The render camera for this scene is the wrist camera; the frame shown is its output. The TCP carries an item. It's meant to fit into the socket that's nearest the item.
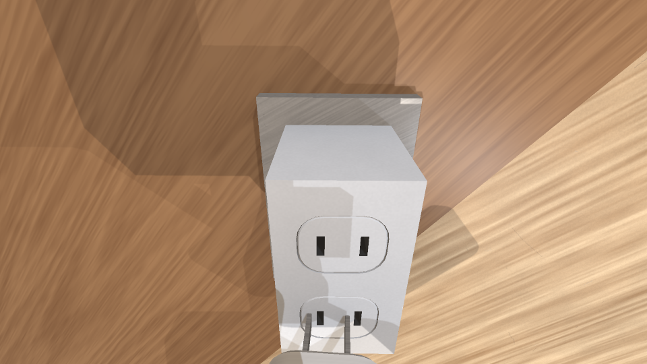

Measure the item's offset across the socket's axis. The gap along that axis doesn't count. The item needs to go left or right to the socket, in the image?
Right
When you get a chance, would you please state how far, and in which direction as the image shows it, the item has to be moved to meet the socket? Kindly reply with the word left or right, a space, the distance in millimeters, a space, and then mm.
right 3.6 mm
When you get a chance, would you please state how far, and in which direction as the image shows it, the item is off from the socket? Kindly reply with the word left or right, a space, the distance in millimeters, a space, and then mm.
left 3.6 mm
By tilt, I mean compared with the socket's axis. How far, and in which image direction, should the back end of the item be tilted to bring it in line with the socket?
3° to the right
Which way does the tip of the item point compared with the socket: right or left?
Right
